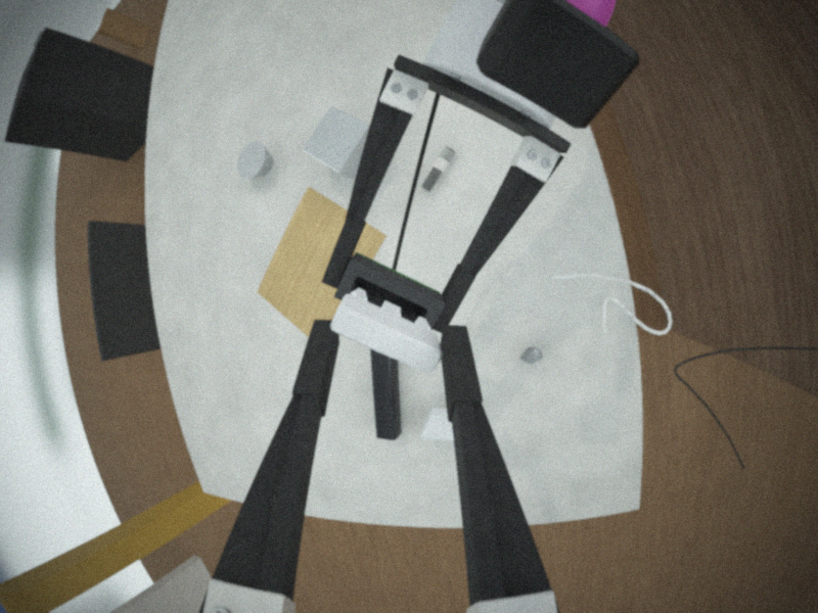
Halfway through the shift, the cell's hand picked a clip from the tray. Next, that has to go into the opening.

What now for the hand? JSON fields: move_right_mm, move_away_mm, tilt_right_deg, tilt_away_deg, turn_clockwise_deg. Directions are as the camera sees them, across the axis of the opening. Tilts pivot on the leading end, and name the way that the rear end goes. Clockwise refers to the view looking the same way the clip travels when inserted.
{"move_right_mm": -0.2, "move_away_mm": 0.0, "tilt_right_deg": 0, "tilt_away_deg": 0, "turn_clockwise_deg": 0}

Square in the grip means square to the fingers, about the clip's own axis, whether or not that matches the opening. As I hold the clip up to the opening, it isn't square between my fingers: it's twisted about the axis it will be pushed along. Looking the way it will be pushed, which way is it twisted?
Clockwise

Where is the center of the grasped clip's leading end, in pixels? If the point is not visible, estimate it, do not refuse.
(389, 310)

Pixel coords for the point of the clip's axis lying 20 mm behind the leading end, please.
(388, 327)

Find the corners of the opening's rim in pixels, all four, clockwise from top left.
(357, 275), (428, 309), (420, 324), (349, 291)

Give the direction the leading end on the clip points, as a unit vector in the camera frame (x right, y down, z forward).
[-0.03, -0.31, 0.95]

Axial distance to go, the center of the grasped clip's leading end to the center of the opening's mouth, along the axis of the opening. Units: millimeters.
15.6 mm

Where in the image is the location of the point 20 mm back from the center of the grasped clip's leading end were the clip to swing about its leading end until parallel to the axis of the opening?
(388, 327)

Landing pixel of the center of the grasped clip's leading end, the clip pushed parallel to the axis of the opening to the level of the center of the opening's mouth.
(389, 300)

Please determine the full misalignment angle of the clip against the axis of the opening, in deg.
0
